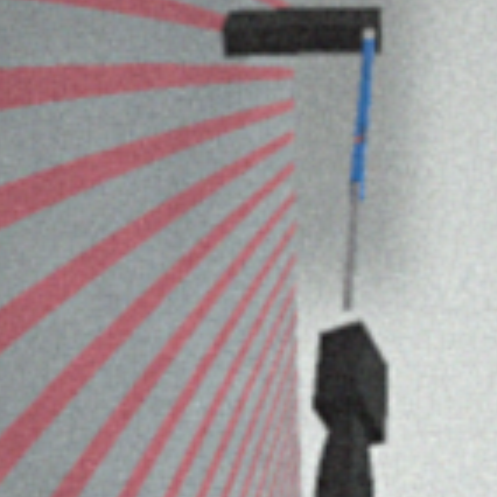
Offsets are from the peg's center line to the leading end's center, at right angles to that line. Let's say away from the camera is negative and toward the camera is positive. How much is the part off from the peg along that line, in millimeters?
+4 mm
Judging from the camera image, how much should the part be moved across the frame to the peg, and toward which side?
2 mm toward the left
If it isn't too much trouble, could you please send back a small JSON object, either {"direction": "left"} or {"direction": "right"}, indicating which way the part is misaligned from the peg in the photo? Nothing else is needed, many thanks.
{"direction": "right"}
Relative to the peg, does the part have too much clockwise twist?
No.
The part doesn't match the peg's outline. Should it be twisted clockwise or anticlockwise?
clockwise
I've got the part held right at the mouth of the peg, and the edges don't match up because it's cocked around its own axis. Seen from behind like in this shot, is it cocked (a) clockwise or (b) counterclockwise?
b
